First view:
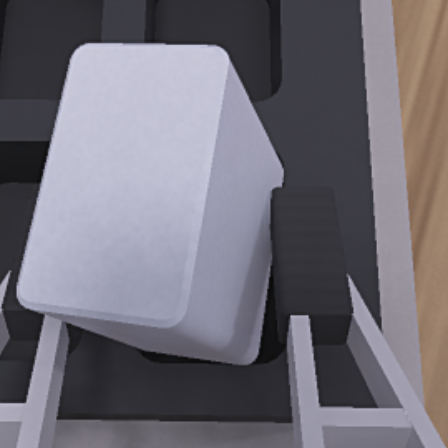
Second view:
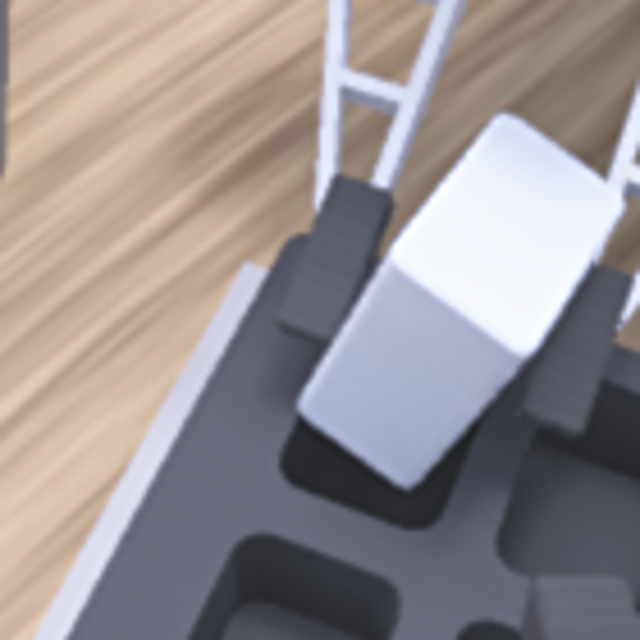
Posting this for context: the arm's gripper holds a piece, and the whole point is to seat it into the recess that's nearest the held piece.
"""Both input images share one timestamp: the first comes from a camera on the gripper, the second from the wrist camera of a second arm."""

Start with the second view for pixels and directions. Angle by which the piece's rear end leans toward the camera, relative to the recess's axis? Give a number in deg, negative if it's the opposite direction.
3
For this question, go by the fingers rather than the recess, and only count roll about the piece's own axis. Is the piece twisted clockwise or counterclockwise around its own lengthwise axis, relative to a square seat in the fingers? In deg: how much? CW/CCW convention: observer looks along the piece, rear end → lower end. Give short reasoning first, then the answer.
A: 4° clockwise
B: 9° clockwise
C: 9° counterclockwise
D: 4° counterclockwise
Across its lower end, its midline runs from (353, 338) to (456, 413)
Square in the fingers, that would run from (349, 345) to (460, 406)
So it's rolled about 9° clockwise
Final answer: B
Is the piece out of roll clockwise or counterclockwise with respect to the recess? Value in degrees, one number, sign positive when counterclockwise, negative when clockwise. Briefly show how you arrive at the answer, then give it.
Across its lower end, its midline runs from (353, 338) to (456, 413)
Matched to the recess, that would run from (349, 345) to (460, 406)
So it's rolled about 9° clockwise
Final answer: -9
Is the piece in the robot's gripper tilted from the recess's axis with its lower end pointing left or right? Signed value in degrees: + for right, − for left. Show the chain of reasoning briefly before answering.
Lower end at (405, 375)
30 mm back along its center line: (490, 259)
If it were straight, that would be at (431, 233)
The difference has a component of 62.8 px right
At about 8.22 px/mm, that's 62.8 / 8.22 = 7.6 mm
Its rear end leans asin(7.6 / 30) = 15° that way, so its lower end points left
Final answer: -15
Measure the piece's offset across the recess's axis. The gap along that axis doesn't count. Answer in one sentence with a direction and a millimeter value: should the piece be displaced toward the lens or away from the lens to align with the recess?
It should be displaced 2.3 mm toward the lens.
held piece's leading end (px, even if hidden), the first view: (210, 254)
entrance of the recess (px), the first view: (210, 247)
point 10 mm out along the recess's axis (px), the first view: (211, 231)
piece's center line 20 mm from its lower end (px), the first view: (171, 218)
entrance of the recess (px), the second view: (395, 408)
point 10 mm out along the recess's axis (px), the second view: (403, 367)
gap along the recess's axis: 5.1 mm
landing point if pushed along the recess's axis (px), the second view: (401, 395)
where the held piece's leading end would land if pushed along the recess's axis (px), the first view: (210, 261)
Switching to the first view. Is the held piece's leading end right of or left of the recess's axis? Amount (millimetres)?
0.1 mm left
